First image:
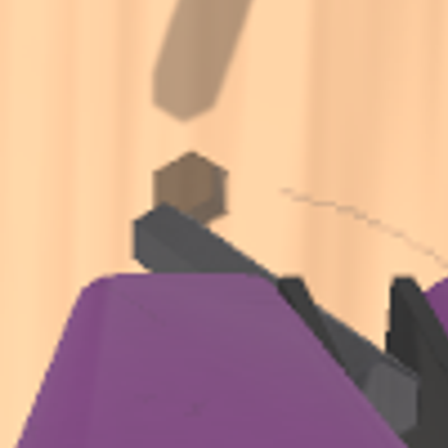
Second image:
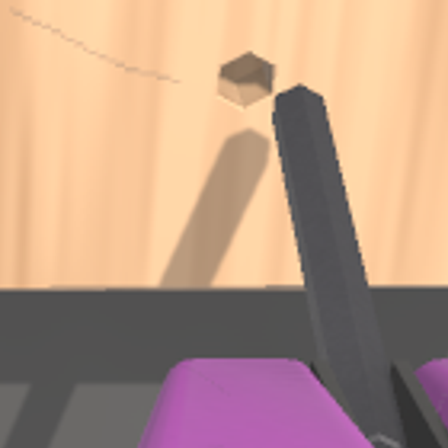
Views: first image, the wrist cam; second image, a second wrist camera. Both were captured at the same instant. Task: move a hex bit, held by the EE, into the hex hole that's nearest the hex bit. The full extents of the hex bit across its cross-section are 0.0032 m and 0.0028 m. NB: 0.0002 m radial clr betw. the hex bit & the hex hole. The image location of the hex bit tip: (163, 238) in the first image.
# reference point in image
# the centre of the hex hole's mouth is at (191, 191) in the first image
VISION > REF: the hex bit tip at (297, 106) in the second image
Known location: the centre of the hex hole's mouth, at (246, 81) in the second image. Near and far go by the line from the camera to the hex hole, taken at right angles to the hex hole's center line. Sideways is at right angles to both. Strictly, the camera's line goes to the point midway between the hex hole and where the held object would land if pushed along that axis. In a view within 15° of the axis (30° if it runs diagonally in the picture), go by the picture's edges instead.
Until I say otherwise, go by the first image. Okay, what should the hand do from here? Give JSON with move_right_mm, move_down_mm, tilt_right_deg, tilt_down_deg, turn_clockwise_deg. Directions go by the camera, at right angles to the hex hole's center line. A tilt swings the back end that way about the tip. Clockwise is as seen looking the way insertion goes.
{"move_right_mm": 2.1, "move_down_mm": -1.1, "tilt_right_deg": -3, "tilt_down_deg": 2, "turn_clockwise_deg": 0}
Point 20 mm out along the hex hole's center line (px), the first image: (279, 282)
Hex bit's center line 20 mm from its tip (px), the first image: (278, 325)
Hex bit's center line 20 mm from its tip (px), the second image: (339, 300)
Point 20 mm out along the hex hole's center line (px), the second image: (300, 255)
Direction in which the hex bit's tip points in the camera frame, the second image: [0.05, -0.57, 0.82]
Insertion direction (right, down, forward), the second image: [0.00, -0.55, 0.83]
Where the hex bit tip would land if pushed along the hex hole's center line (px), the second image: (282, 65)
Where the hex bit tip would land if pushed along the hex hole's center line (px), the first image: (144, 215)
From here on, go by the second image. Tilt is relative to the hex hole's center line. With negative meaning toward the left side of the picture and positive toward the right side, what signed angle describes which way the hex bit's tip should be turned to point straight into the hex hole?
-3°
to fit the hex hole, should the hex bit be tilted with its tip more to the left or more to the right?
left
